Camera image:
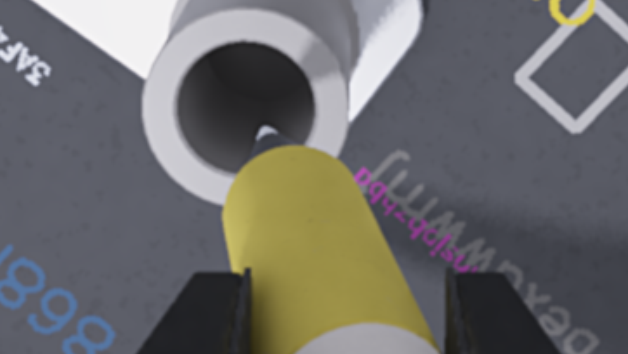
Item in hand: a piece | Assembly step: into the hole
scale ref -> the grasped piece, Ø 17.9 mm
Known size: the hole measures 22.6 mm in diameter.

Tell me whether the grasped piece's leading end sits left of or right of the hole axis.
right

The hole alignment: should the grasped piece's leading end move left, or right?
left

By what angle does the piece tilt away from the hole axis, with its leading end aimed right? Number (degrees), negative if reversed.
-9

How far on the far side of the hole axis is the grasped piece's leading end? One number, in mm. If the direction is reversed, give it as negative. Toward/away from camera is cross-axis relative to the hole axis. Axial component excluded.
-1.1

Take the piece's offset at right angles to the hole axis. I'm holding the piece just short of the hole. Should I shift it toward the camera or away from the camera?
I should shift it away from the camera.

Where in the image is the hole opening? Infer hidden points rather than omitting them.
(245, 109)

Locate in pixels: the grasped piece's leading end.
(265, 132)

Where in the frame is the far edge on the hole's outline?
(230, 174)

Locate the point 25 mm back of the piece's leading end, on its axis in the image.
(284, 187)

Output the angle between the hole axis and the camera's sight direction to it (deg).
17

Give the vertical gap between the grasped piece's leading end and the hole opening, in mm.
12.6

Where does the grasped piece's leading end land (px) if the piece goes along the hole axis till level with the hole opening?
(270, 108)

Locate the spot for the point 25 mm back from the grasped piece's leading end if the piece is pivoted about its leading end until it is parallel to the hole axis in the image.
(254, 188)
